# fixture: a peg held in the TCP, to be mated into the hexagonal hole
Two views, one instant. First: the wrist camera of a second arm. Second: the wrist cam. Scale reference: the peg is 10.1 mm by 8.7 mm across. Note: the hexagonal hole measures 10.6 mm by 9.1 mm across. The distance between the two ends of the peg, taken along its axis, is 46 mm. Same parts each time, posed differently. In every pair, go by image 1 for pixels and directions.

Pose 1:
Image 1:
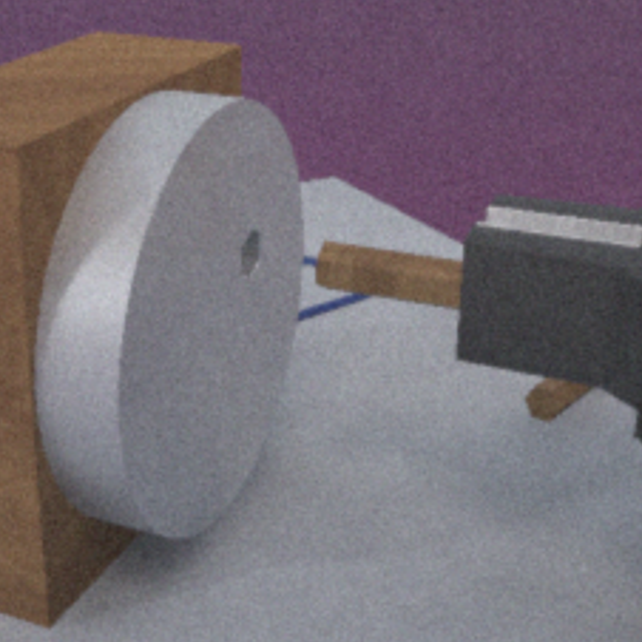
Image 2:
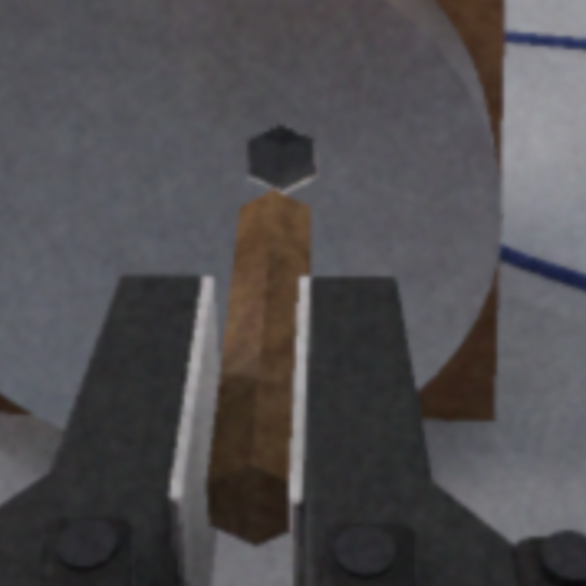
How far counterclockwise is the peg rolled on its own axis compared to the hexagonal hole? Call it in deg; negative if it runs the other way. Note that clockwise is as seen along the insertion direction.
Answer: 0

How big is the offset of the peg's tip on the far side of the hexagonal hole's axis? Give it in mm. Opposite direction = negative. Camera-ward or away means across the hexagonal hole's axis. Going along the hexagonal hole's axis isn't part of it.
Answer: 0.0

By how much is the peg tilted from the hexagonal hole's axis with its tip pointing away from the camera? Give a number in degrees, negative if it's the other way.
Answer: 0
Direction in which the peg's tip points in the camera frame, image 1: [-0.93, -0.12, 0.34]

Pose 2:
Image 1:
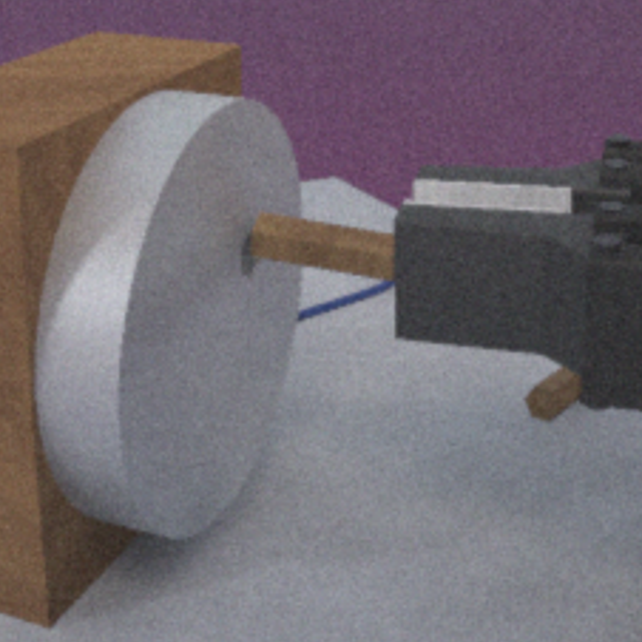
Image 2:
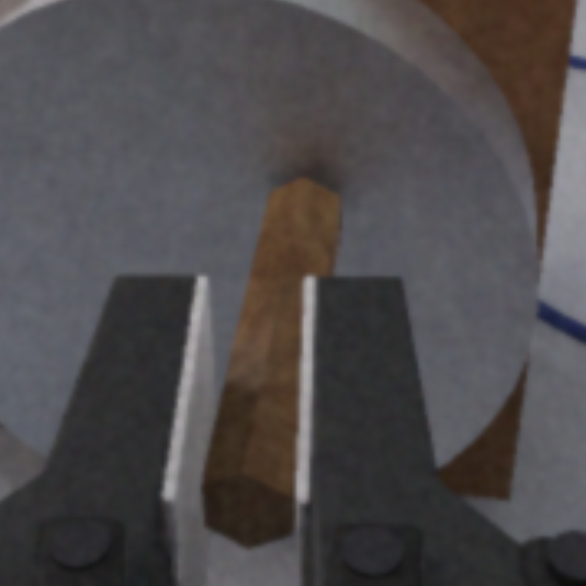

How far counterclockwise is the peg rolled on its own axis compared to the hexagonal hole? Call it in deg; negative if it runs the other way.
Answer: +4

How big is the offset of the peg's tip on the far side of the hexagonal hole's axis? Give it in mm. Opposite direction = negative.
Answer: -1.4

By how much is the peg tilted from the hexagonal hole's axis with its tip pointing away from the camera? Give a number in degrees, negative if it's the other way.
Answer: -1
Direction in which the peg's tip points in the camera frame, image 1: [-0.93, -0.14, 0.33]

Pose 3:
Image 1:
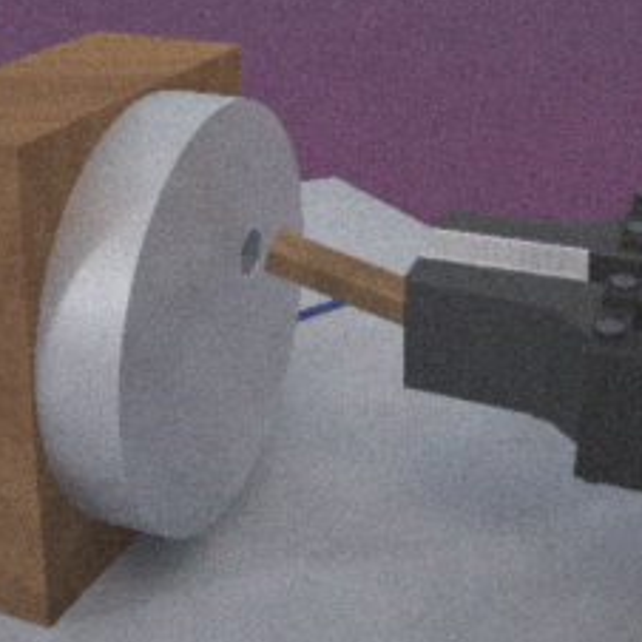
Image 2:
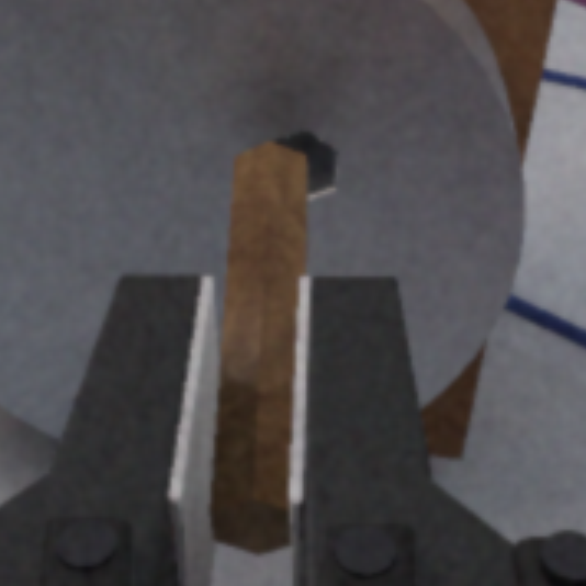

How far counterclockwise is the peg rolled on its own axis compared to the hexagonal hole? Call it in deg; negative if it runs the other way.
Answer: +9

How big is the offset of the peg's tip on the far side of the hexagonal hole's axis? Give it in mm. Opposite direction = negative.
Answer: -4.5

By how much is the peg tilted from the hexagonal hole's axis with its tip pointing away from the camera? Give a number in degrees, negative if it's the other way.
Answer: -8
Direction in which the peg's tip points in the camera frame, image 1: [-0.91, -0.35, 0.22]

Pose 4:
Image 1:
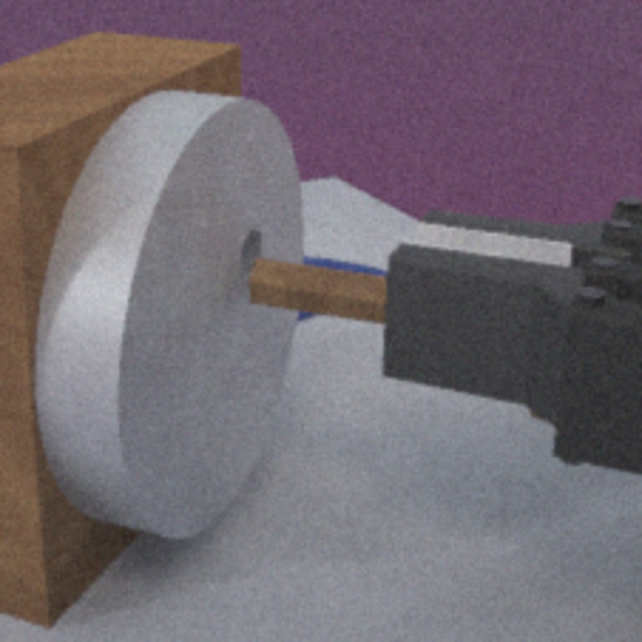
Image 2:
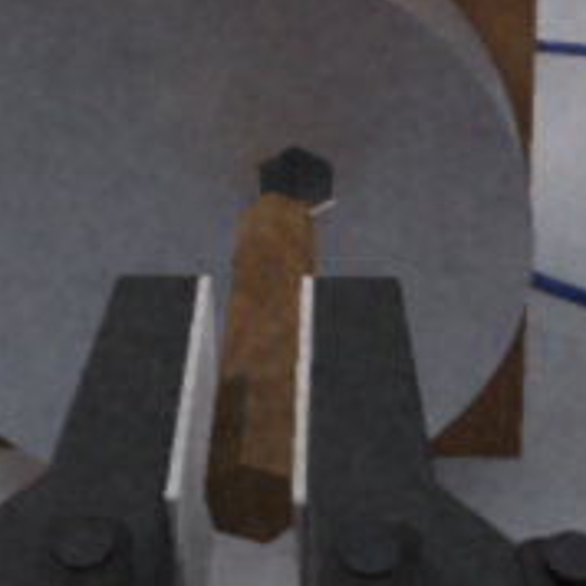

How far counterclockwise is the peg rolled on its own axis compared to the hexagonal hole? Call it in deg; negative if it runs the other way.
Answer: +12

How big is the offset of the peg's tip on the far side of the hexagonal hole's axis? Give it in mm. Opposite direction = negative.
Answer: -0.2

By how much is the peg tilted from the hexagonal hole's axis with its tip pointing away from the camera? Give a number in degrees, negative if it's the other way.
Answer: +1
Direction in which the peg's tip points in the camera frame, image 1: [-0.93, -0.11, 0.35]
